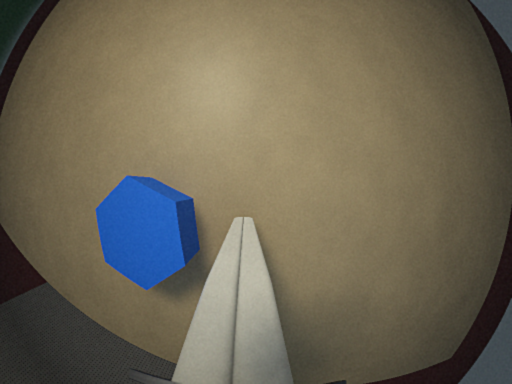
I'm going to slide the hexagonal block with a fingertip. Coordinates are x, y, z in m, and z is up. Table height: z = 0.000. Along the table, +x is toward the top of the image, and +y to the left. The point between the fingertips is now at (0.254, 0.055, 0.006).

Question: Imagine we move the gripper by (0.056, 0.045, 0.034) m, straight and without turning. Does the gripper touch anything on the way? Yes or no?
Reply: No

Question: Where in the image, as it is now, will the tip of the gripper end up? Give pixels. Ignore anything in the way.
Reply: (170, 138)

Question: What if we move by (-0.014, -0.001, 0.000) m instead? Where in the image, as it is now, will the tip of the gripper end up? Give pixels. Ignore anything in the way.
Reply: (245, 236)

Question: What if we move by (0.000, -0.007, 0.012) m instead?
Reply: (251, 221)
